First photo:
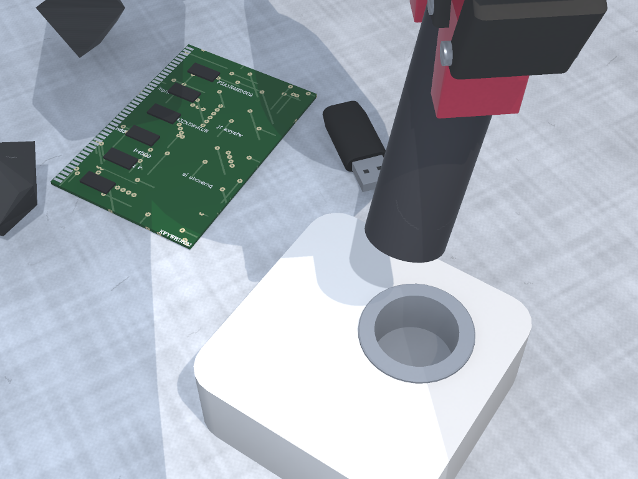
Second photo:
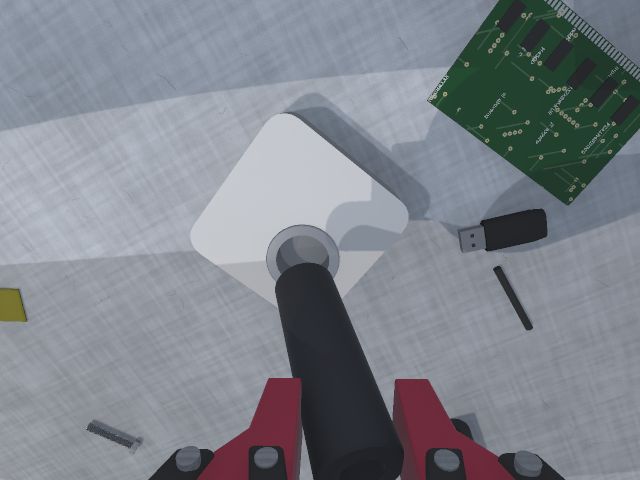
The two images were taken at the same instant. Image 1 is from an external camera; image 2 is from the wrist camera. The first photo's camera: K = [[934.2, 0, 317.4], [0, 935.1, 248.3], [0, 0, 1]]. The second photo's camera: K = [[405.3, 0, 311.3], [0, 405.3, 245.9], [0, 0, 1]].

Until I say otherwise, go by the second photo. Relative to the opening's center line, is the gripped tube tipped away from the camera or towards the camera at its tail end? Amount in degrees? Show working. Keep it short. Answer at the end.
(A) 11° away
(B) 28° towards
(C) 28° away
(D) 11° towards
Tip at (304, 287)
50 mm back along its center line: (339, 401)
If it were straight, that would be at (294, 373)
The difference has a component of 29.2 px away from the camera
At about 3.19 px/mm, that's 29.2 / 3.19 = 9.2 mm
Its tail end leans asin(9.2 / 50) = 11° that way, so its tip points towards the camera
Answer: A

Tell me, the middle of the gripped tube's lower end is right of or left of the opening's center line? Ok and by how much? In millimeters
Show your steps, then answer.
Tip at (304, 287), opening at (302, 260)
Gap along the axis ≈ 40.8 mm
Pushed straight in, it lands at (308, 249)
Its miss has a component of 4.6 px right
Scale that way ≈ 2.15 px/mm
Offset = 4.6 / 2.15 = 2.1 mm
Answer: Right, 2.1 mm

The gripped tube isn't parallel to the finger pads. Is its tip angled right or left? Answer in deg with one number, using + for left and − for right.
13

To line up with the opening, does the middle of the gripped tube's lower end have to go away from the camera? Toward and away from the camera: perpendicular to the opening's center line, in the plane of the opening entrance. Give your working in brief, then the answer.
The second photo: tip at (304, 287), opening at (302, 260)
The first photo: tip at (405, 236), opening at (416, 330)
Let g be the gap along the axis, d the offset away from the second photo's camera, and s the offset to the right in the second photo
s ≈ 2.2 mm
In the second photo it looks 9.6 mm out along the axis: 0.37 g + 0.93 d - 0.01 s = 9.6
In the first photo it looks 23.7 mm out along the axis: 0.55 g + 0.11 d + 0.83 s = 23.7
Solving: g = 41.0 mm, d = -6.0 mm
Answer: Yes

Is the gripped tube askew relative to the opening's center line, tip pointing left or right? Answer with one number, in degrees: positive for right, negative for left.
-15
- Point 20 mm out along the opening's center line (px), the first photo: (422, 290)
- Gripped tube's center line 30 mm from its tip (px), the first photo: (436, 138)
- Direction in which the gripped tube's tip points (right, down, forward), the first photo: [-0.19, 0.78, 0.60]
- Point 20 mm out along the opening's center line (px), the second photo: (300, 278)
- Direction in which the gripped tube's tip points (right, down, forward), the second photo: [-0.20, -0.52, 0.83]
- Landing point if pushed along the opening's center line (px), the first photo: (396, 323)

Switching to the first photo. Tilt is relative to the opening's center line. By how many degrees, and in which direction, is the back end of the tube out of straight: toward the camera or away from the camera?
16°, away from the camera

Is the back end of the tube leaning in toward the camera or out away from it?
away

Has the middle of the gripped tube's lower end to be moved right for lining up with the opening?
Yes
